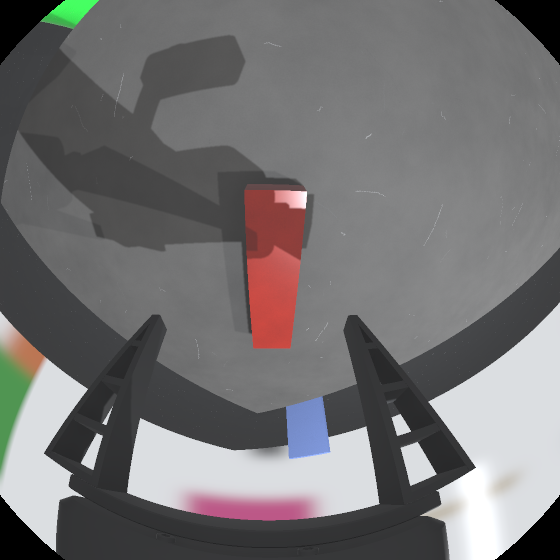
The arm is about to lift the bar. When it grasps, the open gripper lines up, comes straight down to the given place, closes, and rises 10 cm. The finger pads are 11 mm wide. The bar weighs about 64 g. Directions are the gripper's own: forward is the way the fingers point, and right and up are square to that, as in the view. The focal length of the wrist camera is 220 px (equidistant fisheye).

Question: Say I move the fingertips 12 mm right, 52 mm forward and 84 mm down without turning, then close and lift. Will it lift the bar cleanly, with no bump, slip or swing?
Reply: Yes

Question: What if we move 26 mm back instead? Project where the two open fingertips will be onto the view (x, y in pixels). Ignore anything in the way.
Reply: [147, 363] and [358, 366]
